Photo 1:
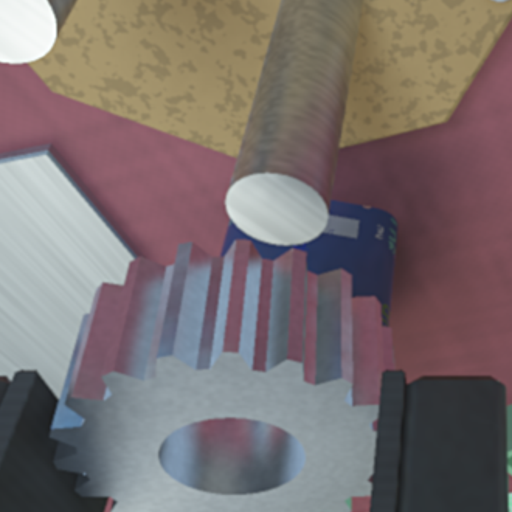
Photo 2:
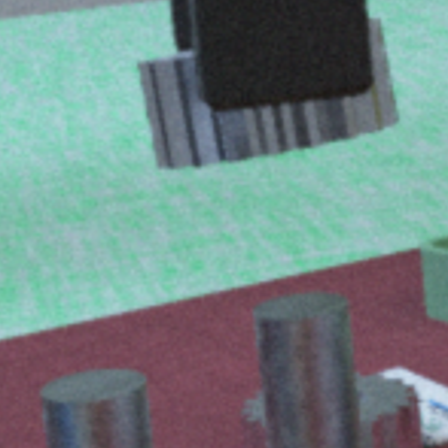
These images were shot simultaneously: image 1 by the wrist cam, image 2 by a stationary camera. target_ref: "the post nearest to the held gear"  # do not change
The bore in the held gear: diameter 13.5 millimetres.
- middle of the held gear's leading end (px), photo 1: (244, 349)
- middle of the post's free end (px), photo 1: (277, 210)
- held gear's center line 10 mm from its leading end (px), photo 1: (236, 427)
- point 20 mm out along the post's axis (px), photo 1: (249, 341)
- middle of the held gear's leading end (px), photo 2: (278, 144)
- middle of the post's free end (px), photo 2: (300, 305)
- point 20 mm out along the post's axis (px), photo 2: (285, 156)
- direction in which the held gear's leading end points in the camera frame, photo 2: [0.18, 0.98, 0.04]
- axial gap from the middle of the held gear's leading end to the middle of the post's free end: 2.17 cm
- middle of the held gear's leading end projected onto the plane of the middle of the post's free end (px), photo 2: (294, 306)
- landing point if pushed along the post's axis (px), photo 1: (275, 206)

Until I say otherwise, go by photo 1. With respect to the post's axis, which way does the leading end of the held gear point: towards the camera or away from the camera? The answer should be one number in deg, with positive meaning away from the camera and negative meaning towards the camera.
+6.2

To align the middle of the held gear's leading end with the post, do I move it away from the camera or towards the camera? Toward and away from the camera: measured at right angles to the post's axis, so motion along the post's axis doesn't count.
away

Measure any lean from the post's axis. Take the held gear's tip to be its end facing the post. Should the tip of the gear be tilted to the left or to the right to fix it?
The tip should be tilted to the right.

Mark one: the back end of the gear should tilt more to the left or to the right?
left

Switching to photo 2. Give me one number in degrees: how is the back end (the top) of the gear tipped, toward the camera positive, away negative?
-6.4°

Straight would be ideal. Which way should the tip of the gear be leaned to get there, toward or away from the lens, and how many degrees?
Away from the lens, 6.4°
